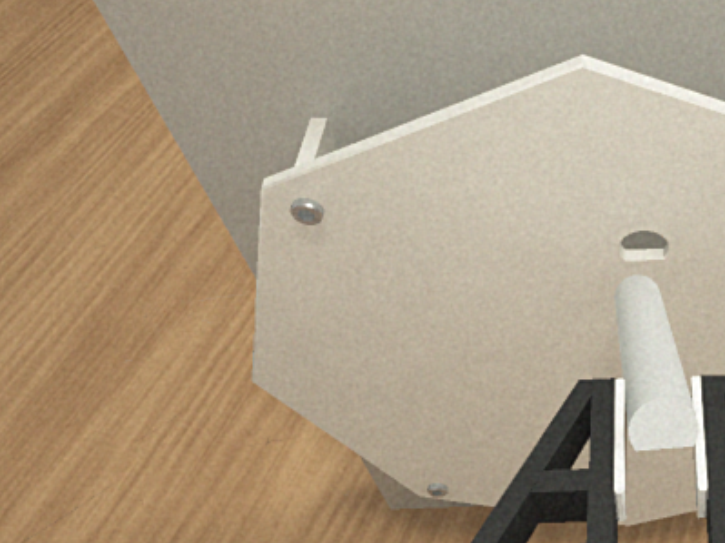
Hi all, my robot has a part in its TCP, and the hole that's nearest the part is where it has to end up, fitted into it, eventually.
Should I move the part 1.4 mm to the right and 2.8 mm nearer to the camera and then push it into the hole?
No. Swing the part's tail end 3° to the left and 34° further from the camera, pivoting on its tip. Then make that move, and push it straight in.

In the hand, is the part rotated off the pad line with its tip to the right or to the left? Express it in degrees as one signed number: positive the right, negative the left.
-4

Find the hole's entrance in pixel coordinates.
(644, 249)

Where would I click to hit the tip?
(637, 297)

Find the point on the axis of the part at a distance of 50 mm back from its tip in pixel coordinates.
(658, 404)

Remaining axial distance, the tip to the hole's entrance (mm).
9.4 mm

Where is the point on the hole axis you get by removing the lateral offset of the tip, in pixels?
(645, 287)

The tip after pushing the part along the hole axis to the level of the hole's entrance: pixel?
(637, 259)

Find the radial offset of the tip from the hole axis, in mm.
3.1 mm
